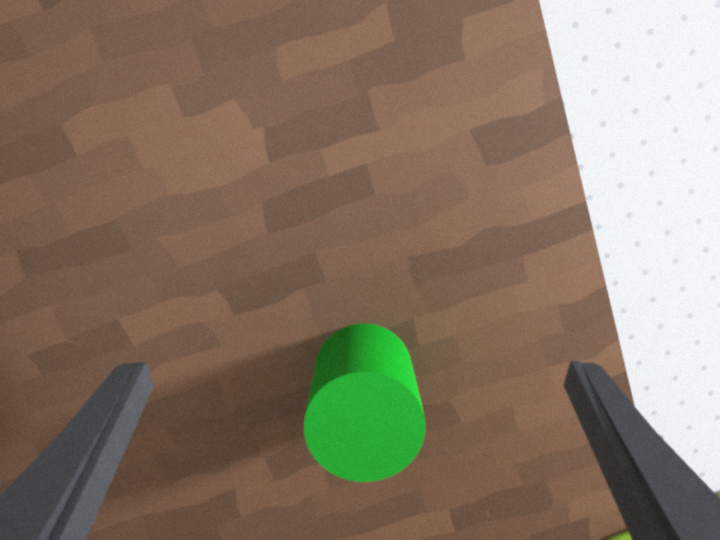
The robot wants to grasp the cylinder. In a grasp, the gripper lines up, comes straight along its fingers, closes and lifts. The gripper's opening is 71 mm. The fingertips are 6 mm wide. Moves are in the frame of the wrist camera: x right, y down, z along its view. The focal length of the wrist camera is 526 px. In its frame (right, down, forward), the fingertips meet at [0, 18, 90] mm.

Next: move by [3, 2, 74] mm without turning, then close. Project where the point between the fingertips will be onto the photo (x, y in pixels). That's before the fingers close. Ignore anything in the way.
[368, 334]

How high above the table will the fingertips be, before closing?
30 mm

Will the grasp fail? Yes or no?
Yes

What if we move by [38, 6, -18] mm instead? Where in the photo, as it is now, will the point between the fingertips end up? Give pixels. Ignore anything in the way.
[633, 443]

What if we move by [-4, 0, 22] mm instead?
[341, 352]

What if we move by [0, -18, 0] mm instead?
[359, 266]

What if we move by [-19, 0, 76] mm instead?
[300, 325]
